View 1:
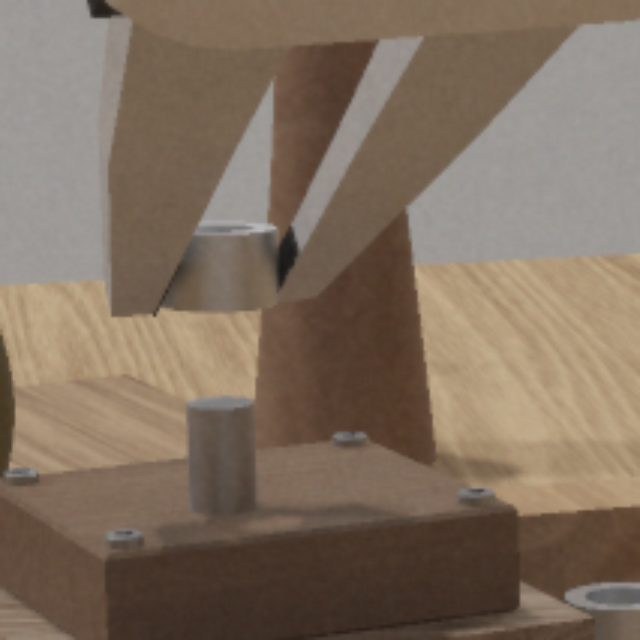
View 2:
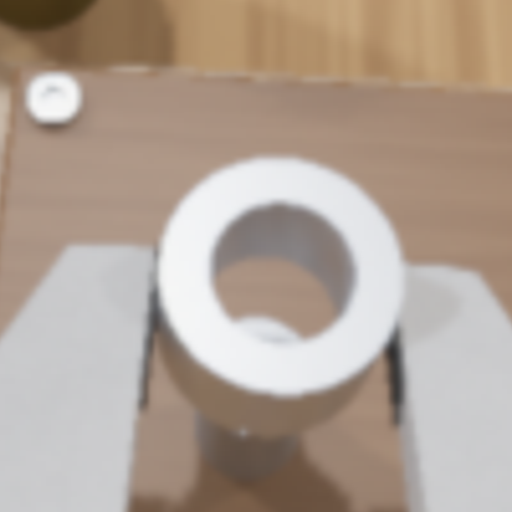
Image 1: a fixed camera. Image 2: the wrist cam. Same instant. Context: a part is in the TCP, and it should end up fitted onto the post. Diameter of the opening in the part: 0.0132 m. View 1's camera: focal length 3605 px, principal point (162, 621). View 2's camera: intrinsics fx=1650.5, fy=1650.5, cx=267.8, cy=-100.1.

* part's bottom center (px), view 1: (217, 305)
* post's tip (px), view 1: (220, 402)
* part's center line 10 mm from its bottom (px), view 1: (216, 247)
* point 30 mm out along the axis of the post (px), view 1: (214, 231)
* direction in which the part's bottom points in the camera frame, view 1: [0.01, 0.98, 0.21]
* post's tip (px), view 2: (256, 377)
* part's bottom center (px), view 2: (266, 324)
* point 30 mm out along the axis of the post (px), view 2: (275, 276)
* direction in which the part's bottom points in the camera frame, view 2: [-0.10, 0.56, 0.82]
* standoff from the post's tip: 17.2 mm
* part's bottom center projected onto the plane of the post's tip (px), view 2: (256, 377)
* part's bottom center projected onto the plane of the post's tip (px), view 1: (220, 402)
